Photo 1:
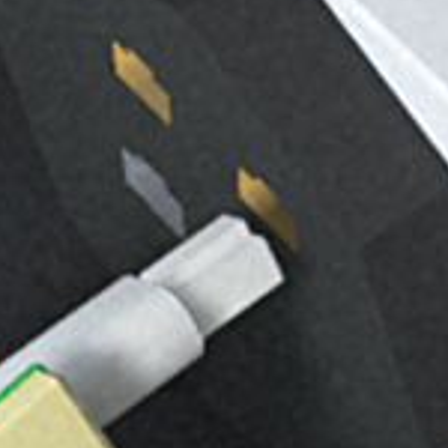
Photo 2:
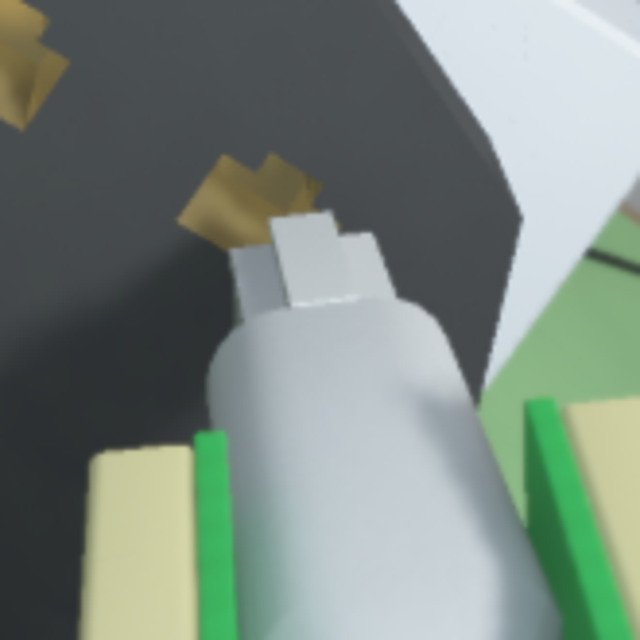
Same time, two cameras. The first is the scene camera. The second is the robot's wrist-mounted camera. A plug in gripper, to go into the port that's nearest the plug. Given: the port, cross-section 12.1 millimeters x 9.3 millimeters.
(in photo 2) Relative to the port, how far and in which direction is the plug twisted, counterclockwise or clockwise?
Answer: It's twisted 37° counterclockwise.

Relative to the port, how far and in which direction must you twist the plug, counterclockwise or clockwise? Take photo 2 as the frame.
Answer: Twist it 37° clockwise.

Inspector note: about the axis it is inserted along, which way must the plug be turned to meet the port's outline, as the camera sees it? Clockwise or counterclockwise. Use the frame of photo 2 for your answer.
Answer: clockwise

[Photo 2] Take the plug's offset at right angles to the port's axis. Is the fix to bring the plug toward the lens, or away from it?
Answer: Toward the lens, 2 mm.

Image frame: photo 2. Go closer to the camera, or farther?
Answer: Closer.

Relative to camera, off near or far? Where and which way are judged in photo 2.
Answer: Far

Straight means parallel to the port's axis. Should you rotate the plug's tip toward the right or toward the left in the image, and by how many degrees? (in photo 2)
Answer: Toward the right, 4°

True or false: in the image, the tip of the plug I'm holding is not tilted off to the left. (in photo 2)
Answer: False

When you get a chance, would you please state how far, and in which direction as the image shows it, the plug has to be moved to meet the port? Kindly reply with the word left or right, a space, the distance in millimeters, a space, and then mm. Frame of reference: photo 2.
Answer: left 3 mm

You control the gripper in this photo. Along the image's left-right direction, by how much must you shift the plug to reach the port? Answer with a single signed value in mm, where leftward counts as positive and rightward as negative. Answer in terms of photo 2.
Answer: +3 mm
